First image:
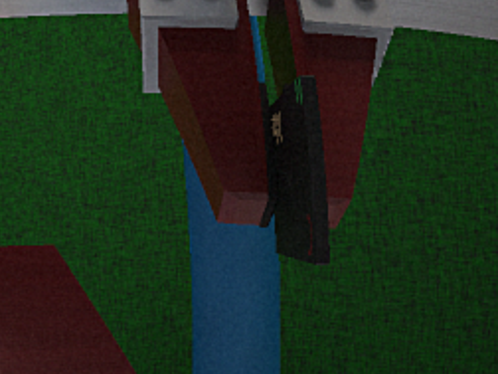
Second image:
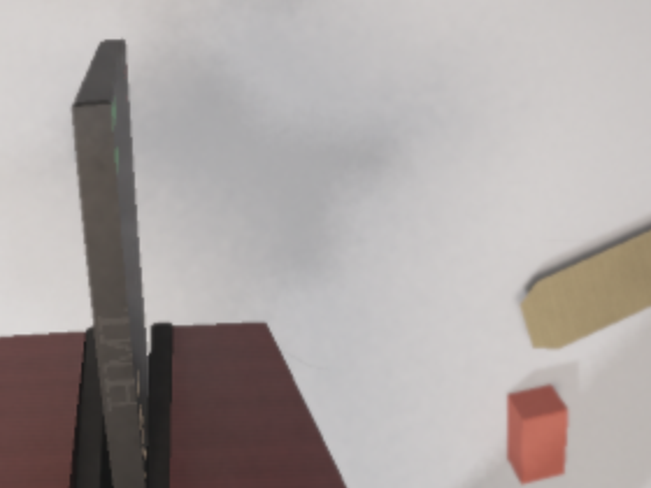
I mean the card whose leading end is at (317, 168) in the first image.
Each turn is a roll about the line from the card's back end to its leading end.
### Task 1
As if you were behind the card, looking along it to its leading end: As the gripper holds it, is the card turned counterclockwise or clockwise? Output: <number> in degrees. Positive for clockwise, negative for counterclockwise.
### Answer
4
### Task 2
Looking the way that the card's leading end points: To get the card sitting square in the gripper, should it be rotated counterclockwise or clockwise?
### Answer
counterclockwise
